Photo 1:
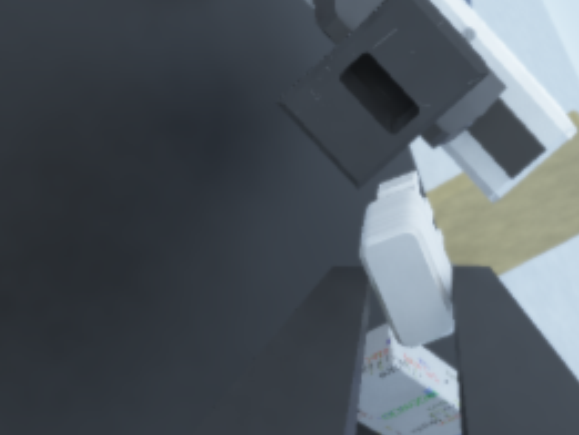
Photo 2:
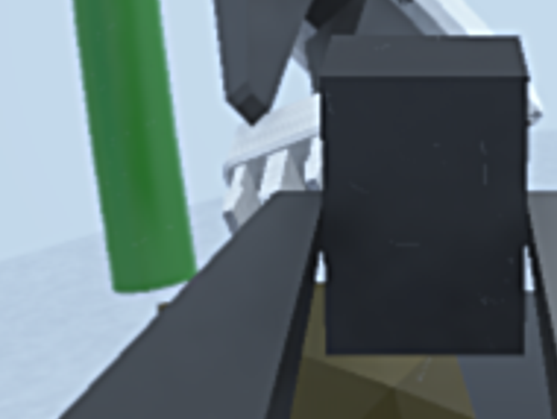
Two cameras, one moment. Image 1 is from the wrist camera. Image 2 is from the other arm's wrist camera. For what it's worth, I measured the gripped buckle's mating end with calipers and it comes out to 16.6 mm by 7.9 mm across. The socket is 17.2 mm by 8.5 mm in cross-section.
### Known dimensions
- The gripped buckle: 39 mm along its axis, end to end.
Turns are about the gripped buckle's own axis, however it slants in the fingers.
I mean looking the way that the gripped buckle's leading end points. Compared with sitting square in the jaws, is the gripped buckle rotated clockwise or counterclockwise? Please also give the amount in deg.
Counterclockwise, 21 degrees
